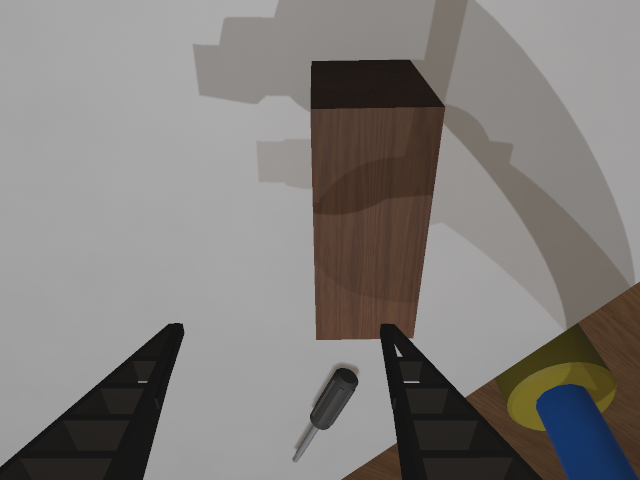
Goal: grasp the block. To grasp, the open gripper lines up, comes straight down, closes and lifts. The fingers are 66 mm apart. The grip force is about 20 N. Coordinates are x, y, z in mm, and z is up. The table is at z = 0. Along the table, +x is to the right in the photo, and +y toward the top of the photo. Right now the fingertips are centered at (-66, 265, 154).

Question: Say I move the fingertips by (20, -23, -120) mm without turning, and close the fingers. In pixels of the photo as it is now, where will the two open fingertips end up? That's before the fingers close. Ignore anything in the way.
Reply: (273, 208) and (386, 208)

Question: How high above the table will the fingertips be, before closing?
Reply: 34 mm

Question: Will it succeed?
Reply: No.

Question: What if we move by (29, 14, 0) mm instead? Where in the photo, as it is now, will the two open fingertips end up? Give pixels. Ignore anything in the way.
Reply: (267, 294) and (472, 295)

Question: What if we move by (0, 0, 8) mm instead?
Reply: (178, 345) and (383, 346)

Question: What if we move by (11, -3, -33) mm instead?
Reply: (231, 275) and (396, 275)

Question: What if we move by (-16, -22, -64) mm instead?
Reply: (190, 266) and (328, 266)
